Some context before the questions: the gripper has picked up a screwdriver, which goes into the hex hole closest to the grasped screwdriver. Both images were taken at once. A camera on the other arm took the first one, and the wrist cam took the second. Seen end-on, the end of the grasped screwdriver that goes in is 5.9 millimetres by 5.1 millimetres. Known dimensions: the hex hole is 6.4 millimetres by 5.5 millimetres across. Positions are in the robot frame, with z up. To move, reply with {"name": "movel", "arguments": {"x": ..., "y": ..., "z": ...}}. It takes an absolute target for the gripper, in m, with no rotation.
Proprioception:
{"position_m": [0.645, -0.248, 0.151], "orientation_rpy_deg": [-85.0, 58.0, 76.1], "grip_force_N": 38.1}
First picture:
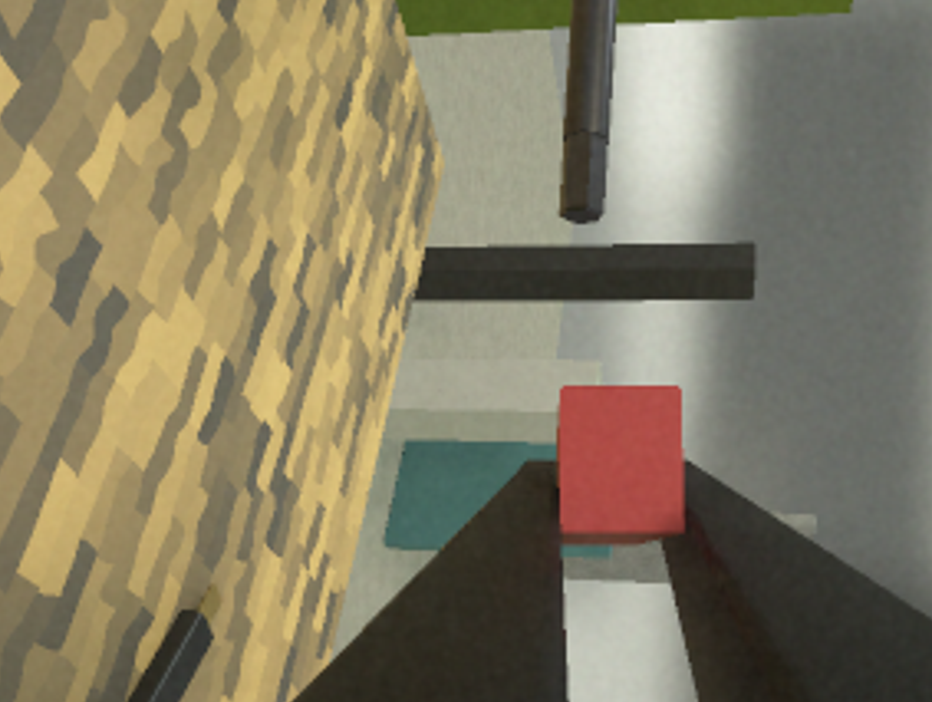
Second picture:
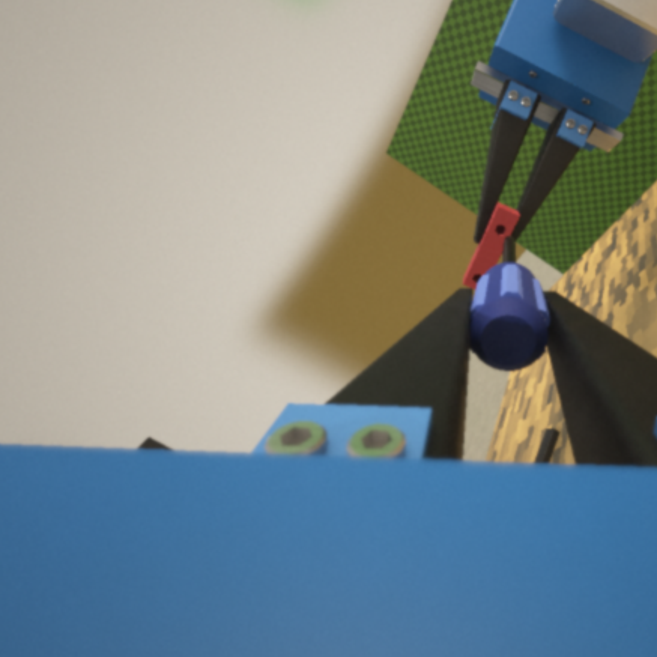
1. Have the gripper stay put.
{"name": "movel", "arguments": {"x": 0.645, "y": -0.248, "z": 0.151}}
